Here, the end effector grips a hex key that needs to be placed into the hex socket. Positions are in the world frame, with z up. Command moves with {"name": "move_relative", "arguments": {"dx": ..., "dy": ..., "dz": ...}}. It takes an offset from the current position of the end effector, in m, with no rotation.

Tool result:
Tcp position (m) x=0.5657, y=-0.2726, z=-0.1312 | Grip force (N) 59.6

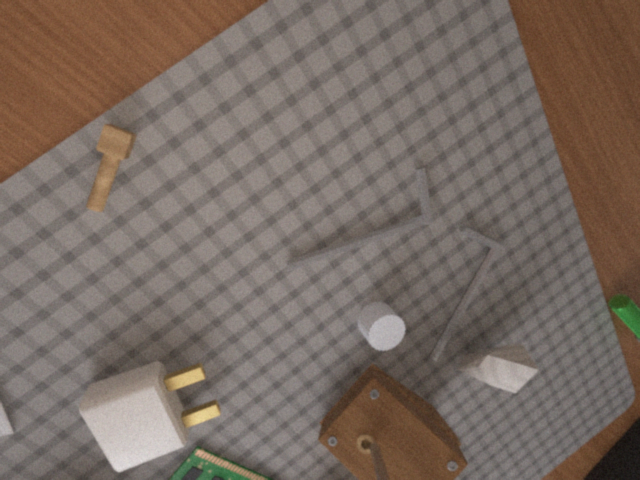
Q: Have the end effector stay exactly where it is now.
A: {"name": "move_relative", "arguments": {"dx": 0.0000, "dy": 0.0000, "dz": 0.0000}}

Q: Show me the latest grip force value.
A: 59.6 N
